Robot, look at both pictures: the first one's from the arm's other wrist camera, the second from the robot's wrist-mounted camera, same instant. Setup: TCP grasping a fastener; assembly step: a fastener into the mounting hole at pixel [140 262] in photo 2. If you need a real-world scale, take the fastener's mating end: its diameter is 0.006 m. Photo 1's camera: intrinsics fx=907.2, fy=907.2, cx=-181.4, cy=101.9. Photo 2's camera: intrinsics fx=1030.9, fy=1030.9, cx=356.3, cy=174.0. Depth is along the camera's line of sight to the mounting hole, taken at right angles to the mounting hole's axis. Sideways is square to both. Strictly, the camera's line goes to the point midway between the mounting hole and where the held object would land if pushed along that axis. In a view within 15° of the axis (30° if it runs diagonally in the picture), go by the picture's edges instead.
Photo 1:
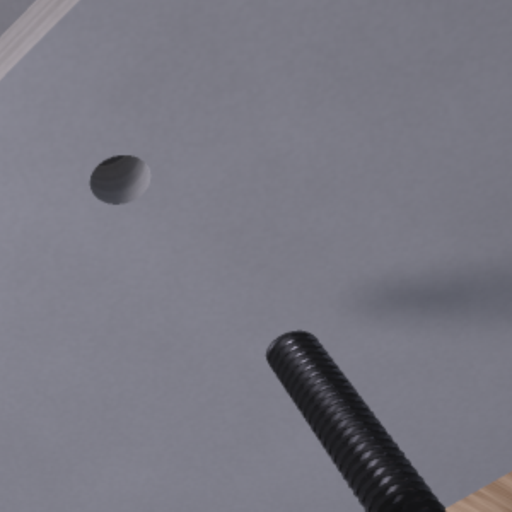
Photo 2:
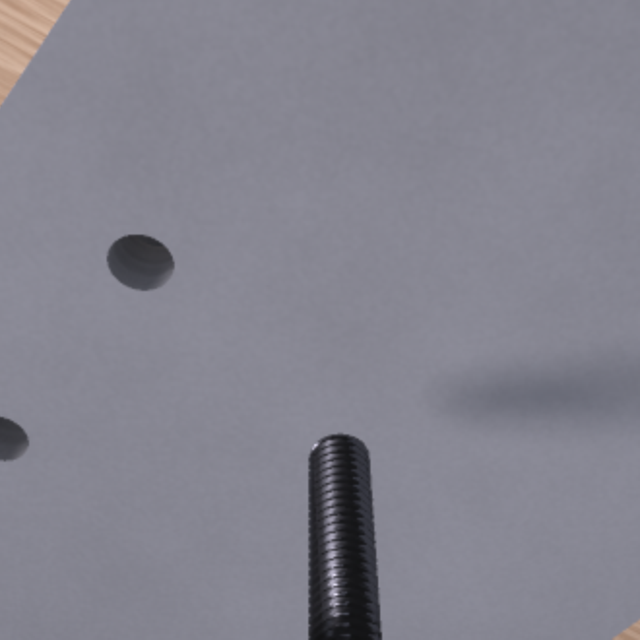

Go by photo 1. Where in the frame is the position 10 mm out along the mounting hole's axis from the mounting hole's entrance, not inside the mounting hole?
(145, 236)

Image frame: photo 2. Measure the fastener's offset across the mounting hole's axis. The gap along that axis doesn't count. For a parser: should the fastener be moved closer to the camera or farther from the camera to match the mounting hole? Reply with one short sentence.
It should be moved closer to the camera.

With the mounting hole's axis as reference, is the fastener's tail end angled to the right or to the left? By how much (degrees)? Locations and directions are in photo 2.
right, 4°

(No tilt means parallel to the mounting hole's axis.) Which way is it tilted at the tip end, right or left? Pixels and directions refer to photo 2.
left

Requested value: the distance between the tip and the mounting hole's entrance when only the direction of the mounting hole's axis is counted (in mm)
7.6 mm

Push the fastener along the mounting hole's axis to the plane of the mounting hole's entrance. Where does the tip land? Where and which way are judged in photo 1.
(264, 302)

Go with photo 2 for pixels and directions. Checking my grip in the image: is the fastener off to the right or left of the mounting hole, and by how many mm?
Right, 22.7 mm

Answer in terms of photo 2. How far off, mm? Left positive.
-22.7 mm

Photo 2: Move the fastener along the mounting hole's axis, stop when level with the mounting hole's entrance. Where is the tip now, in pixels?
(343, 402)

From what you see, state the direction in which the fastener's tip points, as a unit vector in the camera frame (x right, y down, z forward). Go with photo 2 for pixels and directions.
[-0.04, -0.47, 0.88]

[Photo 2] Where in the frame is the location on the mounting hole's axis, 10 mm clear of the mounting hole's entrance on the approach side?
(115, 326)

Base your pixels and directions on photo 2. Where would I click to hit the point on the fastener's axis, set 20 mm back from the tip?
(345, 632)

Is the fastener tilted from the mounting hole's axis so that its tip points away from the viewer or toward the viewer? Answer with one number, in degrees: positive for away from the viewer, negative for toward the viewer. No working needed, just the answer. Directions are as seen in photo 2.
2

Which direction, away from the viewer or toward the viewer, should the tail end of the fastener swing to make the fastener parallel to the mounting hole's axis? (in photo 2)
away

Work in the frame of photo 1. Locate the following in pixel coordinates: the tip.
(291, 349)

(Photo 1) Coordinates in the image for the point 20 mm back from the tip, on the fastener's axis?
(401, 505)

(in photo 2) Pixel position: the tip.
(339, 455)

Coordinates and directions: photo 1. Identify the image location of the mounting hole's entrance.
(120, 180)
